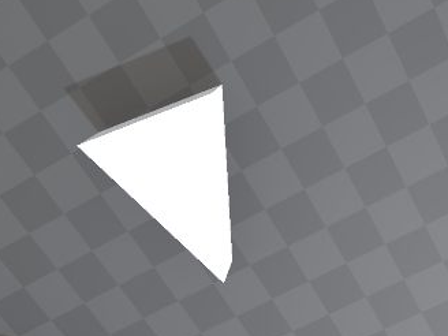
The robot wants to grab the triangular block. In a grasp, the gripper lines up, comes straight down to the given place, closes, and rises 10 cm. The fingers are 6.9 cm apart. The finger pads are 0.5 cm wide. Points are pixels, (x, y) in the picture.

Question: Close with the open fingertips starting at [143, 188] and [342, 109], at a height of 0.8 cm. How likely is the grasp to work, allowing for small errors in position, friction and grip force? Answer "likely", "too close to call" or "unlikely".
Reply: too close to call
